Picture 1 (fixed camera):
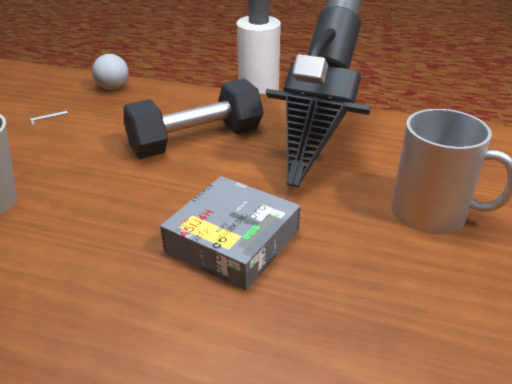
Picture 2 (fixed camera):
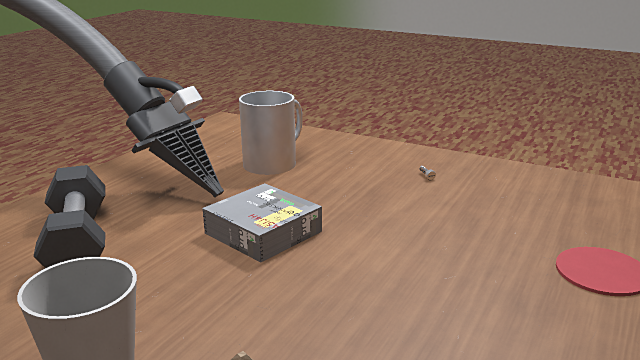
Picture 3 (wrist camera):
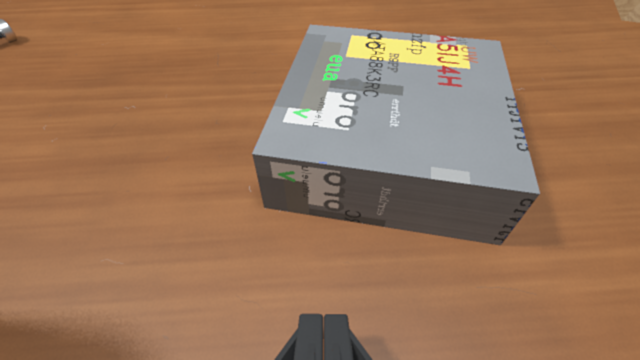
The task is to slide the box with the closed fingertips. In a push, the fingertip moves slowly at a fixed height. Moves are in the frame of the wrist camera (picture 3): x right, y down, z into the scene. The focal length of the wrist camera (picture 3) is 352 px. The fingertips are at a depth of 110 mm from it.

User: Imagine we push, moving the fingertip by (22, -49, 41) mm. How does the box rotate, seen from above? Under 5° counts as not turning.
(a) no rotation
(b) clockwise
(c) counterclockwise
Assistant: a
